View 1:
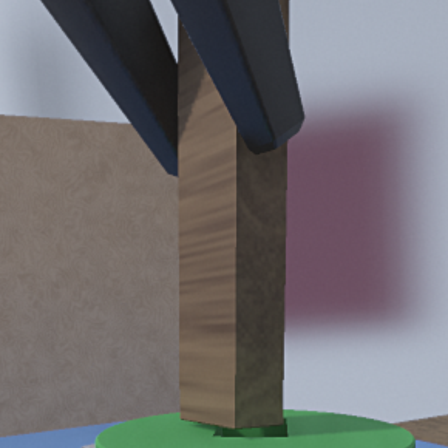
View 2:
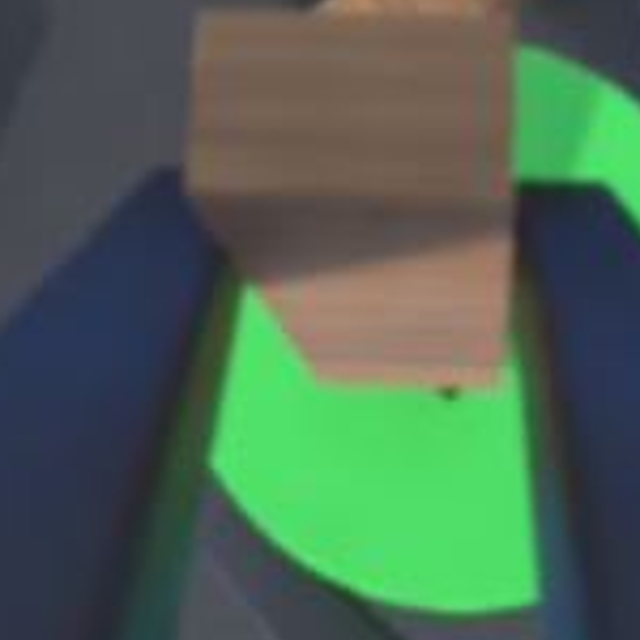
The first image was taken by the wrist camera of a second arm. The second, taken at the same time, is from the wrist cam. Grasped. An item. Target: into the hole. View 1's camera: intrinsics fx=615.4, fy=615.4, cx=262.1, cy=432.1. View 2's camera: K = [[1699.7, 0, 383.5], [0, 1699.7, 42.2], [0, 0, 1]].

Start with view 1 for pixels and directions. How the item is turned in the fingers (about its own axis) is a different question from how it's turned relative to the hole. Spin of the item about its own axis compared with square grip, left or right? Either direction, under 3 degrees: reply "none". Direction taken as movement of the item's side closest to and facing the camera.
none
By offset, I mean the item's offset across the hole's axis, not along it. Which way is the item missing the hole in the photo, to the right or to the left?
It's missing it to the left.
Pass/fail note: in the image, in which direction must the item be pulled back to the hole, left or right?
Right
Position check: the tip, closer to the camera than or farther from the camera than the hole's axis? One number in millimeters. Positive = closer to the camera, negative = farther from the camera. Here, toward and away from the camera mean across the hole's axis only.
2.7
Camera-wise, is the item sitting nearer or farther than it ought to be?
nearer
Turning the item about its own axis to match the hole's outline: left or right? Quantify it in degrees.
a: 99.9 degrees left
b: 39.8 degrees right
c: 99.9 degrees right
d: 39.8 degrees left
d
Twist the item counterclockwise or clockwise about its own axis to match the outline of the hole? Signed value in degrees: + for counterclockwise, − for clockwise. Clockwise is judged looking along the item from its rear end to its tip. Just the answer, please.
-39.8
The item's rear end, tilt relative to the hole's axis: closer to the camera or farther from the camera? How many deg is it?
3.2 degrees farther
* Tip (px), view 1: [229, 422]
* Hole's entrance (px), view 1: [252, 426]
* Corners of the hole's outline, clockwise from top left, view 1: [222, 417], [286, 418], [288, 437], [212, 436]
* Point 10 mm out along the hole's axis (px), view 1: [252, 373]
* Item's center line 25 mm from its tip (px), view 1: [230, 283]
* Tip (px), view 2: [412, 333]
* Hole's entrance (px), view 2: [417, 284]
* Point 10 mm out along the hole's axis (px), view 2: [416, 268]
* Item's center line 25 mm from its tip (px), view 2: [399, 284]
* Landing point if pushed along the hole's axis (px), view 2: [412, 334]
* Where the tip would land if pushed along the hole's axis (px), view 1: [229, 429]
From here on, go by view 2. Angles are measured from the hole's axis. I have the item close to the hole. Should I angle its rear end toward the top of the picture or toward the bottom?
Bottom
